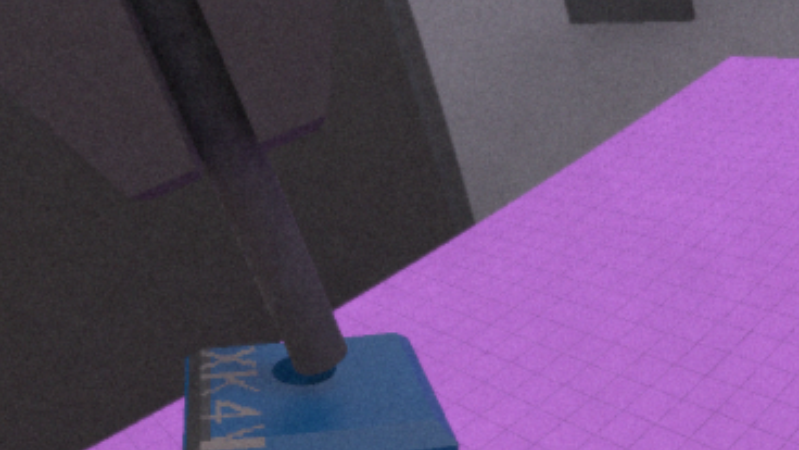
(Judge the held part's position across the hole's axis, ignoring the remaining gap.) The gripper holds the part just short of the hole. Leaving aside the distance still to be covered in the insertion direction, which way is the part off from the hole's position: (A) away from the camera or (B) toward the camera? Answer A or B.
B
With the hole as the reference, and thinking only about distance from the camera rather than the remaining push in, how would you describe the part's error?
Closer to the camera than the target
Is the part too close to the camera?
Yes.
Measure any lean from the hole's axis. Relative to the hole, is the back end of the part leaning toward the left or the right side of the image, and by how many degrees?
Toward the left side, 18 degrees
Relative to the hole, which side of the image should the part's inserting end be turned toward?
Left
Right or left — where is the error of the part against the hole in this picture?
Right
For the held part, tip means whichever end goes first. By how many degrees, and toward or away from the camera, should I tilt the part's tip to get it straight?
2 degrees, toward the camera.
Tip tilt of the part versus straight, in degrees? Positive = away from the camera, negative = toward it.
+2°
